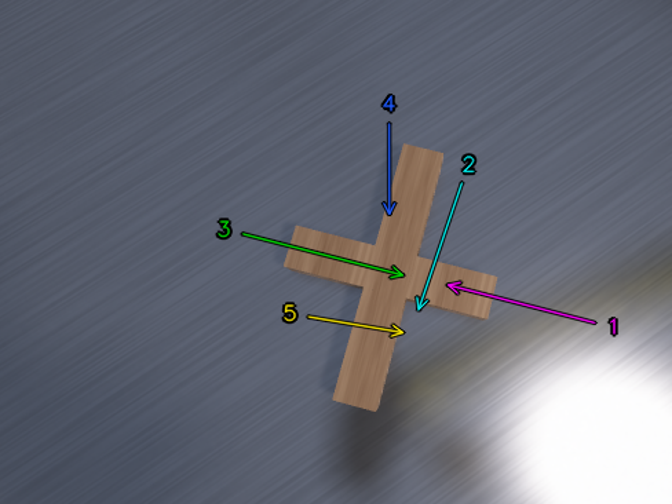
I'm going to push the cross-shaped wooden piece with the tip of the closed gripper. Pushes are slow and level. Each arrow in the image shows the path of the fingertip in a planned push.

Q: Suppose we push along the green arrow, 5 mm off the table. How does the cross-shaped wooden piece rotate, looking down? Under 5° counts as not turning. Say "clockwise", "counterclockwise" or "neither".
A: neither
